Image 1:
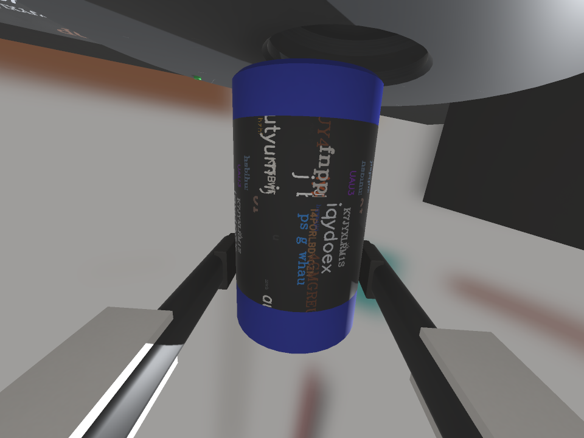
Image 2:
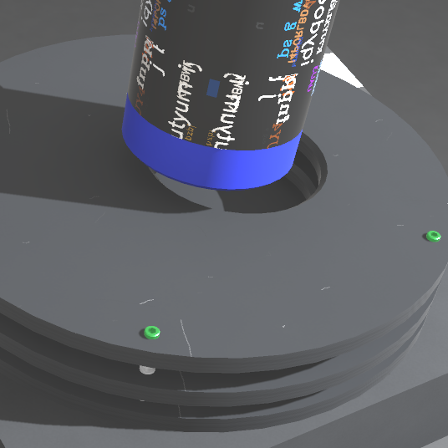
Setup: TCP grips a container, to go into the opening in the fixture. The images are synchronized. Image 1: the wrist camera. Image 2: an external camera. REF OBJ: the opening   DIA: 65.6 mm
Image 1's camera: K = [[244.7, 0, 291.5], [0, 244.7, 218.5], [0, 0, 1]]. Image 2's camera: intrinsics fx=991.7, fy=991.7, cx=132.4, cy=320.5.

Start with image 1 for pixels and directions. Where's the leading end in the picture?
(307, 83)
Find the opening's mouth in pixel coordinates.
(342, 65)
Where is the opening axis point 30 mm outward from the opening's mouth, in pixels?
(331, 137)
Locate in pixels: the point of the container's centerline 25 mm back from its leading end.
(303, 143)
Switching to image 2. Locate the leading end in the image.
(207, 145)
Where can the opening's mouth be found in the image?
(235, 156)
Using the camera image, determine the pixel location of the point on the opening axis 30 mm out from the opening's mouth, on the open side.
(248, 86)
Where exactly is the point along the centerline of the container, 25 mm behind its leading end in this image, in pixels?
(220, 82)
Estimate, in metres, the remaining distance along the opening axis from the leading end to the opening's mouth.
0.0092 m
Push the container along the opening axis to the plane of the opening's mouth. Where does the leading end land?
(204, 165)
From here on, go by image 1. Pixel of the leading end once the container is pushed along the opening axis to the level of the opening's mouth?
(310, 59)
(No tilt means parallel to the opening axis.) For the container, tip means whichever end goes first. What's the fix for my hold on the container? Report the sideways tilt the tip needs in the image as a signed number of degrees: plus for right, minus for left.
5°
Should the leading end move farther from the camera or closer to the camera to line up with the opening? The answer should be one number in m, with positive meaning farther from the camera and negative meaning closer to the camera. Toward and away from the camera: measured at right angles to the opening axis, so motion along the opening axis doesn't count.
0.0026
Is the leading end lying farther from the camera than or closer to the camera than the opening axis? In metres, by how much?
0.0026 m closer
